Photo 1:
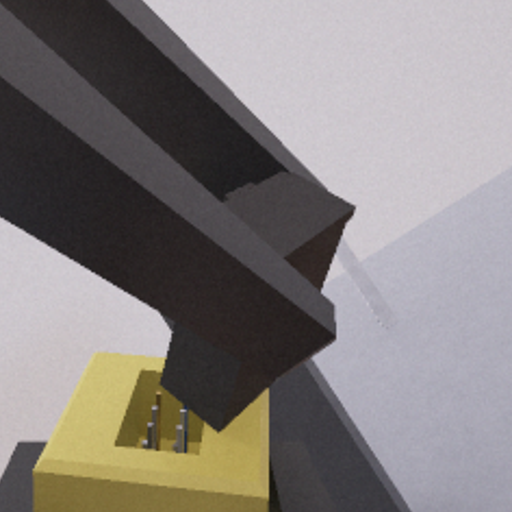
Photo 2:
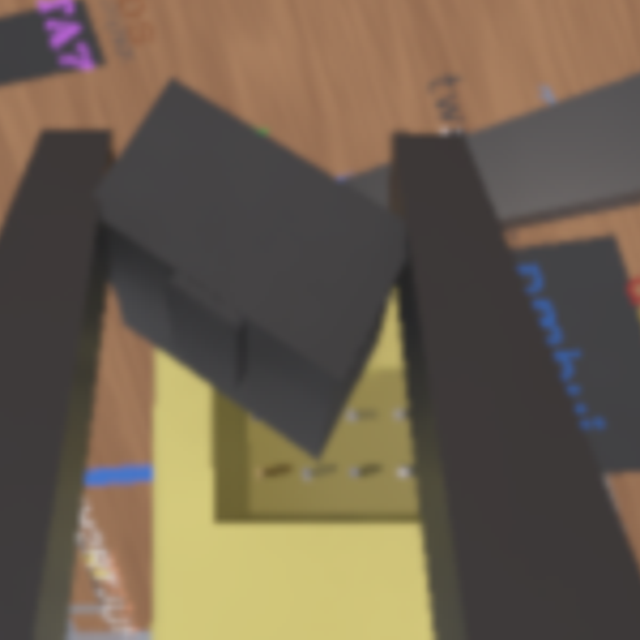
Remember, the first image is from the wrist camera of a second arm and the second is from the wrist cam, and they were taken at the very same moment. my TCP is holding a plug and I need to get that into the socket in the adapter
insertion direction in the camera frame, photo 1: [-0.02, 0.98, 0.20]
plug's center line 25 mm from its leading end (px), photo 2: (251,239)
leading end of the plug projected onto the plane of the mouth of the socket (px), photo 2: (259,333)

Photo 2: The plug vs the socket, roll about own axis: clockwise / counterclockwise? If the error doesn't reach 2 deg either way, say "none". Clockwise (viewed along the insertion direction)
clockwise

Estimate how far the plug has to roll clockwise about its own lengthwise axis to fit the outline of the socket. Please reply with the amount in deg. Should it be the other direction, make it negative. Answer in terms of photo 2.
-31
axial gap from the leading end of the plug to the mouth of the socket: 2.9 mm
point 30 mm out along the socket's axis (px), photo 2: (225,458)

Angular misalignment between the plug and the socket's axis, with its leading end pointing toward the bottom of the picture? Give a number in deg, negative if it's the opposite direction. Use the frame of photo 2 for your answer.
+12

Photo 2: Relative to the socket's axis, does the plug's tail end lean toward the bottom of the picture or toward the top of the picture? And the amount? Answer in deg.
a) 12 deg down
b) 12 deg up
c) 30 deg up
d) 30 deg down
b
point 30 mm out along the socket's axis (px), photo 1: (170,206)
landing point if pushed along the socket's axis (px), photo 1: (228,393)
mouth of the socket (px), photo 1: (166,407)

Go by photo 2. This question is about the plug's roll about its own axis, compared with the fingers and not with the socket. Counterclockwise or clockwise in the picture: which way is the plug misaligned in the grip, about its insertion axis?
clockwise

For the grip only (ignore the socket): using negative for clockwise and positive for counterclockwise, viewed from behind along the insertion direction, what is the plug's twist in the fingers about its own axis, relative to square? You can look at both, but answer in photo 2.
-31°

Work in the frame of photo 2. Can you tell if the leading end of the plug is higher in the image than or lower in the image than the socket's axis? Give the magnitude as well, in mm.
higher, 8.4 mm
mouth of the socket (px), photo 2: (325,444)
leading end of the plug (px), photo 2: (251,332)
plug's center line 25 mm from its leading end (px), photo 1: (271,240)

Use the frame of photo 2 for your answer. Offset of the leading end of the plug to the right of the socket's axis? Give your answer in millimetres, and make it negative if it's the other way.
-5.7

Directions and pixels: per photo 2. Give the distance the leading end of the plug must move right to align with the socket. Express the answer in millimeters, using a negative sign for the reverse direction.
+5.7
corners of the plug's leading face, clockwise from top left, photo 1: (158,385), (237,325), (293,364), (218,435)
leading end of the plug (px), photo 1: (228,374)

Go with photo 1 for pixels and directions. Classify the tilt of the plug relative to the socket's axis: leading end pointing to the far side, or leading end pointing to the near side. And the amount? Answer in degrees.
far side, 17 deg
